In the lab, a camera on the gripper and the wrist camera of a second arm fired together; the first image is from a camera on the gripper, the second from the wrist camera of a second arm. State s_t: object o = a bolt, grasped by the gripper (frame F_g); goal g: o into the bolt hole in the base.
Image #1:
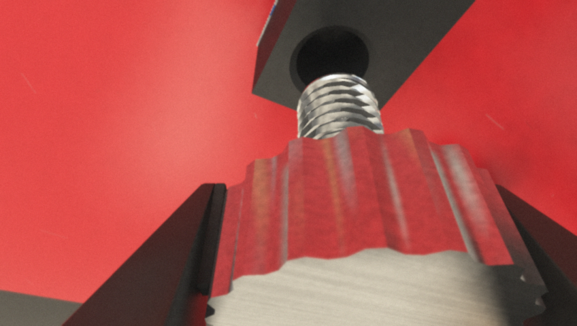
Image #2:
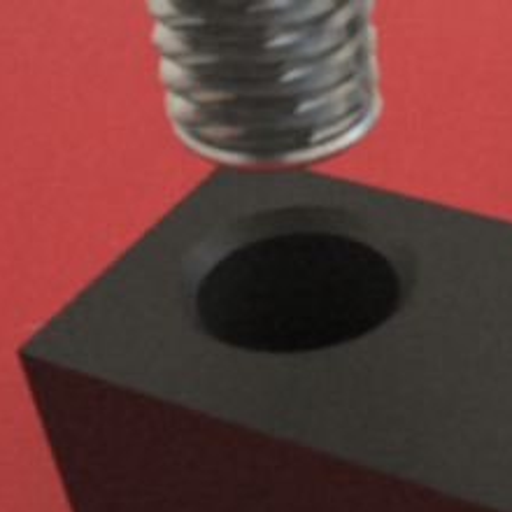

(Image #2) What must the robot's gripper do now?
It's lined up and straight, so slide it straight in.
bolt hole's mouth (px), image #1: (332, 67)
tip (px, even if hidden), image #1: (336, 104)
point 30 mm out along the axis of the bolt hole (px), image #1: (342, 139)
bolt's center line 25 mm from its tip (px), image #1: (346, 180)
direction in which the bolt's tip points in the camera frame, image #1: [0.01, -0.74, 0.67]
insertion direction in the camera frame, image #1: [0.01, -0.74, 0.67]
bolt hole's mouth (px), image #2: (295, 275)
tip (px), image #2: (276, 118)
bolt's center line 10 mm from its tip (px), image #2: (262, 14)
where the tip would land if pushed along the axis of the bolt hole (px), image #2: (298, 272)
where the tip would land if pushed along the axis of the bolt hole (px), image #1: (331, 67)
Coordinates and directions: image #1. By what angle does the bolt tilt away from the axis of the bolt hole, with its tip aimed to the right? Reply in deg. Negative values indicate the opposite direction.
0
